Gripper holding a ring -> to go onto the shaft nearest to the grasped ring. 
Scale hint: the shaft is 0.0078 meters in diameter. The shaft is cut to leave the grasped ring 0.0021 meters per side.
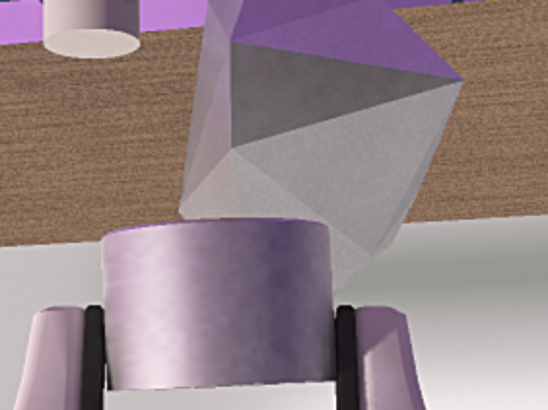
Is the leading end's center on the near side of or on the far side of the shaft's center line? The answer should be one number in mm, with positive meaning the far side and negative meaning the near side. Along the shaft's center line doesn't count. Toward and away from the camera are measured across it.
7.7

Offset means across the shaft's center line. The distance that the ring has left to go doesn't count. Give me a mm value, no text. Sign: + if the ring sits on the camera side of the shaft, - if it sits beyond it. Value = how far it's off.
-7.7

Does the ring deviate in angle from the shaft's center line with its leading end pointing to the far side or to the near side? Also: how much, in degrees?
3 degrees to the near side

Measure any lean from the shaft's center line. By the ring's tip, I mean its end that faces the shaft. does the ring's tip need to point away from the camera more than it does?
yes

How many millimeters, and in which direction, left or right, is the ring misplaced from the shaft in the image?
10.0 mm, right

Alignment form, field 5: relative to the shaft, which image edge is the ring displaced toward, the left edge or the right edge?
Right edge
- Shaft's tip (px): (91, 44)
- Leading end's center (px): (215, 232)
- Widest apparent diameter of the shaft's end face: 96 px
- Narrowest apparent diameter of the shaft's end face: 30 px
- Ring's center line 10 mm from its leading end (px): (220, 349)
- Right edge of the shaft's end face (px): (140, 43)
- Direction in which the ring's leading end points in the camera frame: [-0.04, -0.99, 0.10]
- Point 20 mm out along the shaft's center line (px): (93, 289)

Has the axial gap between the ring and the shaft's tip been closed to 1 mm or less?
No
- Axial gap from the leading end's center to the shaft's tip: 14.2 mm
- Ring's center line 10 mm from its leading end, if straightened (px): (217, 349)
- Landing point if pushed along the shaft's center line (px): (212, 70)
